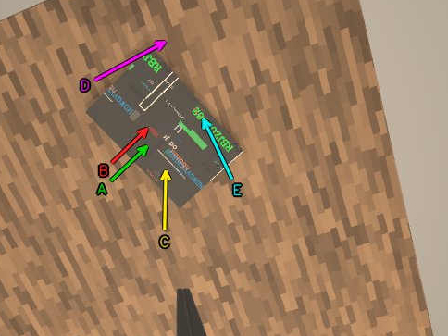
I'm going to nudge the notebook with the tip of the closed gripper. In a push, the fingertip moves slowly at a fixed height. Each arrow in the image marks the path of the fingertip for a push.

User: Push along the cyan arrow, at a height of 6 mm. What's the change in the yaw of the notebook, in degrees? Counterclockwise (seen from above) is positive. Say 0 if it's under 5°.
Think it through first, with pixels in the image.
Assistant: The push goes from [231, 178] to [203, 119].
In the image, it goes mostly up.
The center of mass is at [165, 131].
The push's line passes right of the center of mass.
Pushing up, right of the center of mass, turns it counterclockwise.
Answer: 23
